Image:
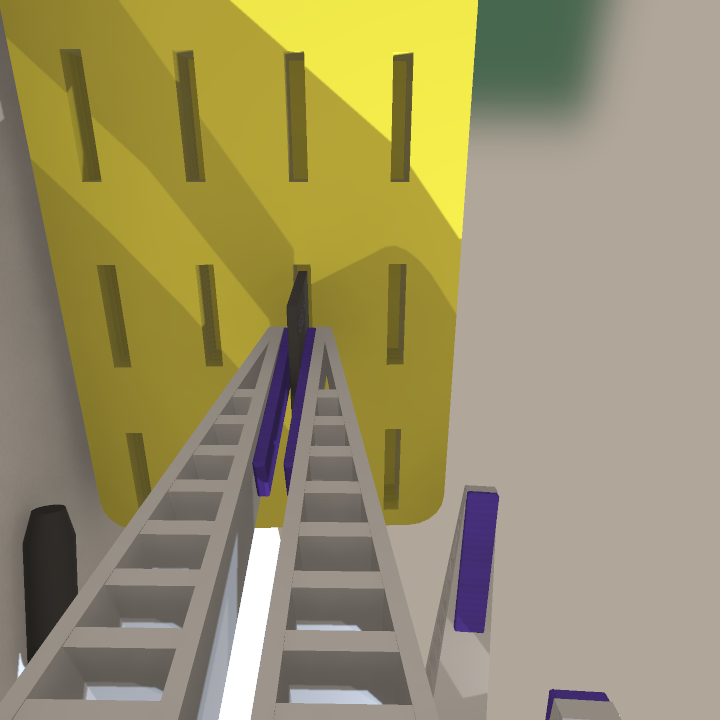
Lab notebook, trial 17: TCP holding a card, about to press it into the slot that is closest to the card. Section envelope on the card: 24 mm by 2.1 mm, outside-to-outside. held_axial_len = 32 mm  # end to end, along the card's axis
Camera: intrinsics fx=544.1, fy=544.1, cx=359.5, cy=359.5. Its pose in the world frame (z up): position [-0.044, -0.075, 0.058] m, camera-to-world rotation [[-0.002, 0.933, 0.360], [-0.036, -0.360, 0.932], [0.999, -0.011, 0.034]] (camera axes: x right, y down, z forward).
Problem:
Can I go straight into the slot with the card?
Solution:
Yes. It's lined up and straight, so guide it straight in.
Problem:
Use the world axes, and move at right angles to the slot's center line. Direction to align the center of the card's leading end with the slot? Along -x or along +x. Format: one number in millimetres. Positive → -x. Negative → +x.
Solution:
0
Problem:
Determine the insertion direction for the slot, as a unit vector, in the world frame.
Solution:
[0.00, 1.00, 0.00]
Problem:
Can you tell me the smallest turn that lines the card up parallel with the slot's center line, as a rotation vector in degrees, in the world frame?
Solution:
[0, 0, 0]
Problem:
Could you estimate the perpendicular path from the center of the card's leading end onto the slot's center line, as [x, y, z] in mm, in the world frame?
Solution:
[0.1, 0.0, -0.4]
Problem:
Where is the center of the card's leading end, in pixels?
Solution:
(304, 319)
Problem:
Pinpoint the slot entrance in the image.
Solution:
(303, 316)
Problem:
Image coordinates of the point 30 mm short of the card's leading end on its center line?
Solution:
(295, 364)
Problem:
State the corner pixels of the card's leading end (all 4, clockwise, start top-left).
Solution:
(298, 270), (307, 270), (310, 364), (302, 364)
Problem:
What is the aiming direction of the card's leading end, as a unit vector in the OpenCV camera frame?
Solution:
[-0.04, -0.36, 0.93]
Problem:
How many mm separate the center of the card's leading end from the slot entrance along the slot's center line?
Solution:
2 mm
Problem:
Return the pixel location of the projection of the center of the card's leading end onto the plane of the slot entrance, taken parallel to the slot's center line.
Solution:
(305, 316)
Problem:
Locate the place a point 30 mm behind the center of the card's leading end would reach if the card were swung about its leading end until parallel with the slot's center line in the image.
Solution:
(295, 364)
